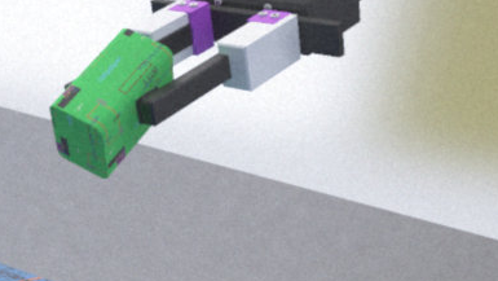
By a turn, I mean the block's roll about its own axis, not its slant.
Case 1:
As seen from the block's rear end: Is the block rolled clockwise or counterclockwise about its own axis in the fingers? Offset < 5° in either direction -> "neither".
Counterclockwise

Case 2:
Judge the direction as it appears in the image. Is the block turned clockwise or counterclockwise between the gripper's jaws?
Clockwise

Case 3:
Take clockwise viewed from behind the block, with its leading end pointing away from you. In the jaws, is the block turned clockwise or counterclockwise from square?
Counterclockwise
